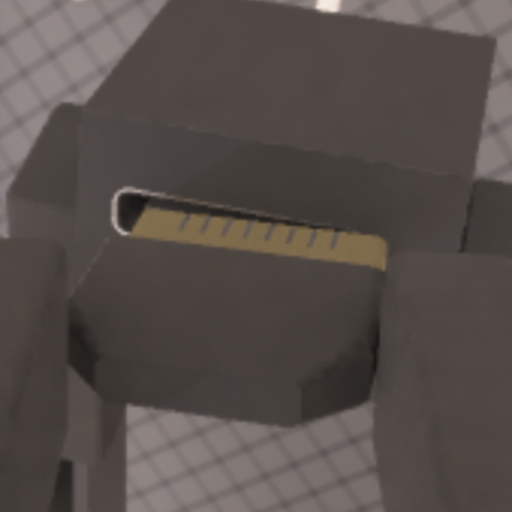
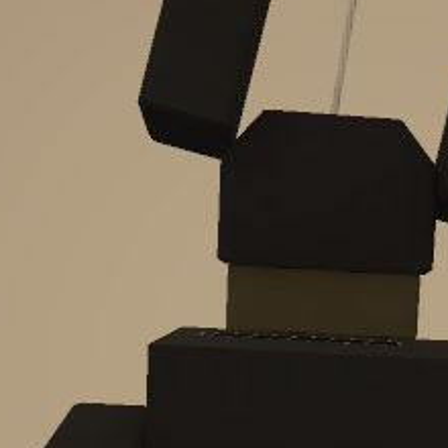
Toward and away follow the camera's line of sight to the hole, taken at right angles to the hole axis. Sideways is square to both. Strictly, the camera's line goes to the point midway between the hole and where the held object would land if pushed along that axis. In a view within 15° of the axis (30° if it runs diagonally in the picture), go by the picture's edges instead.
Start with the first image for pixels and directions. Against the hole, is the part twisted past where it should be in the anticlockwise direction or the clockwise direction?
anticlockwise
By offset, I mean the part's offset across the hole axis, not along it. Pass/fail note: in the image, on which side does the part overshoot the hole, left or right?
Right
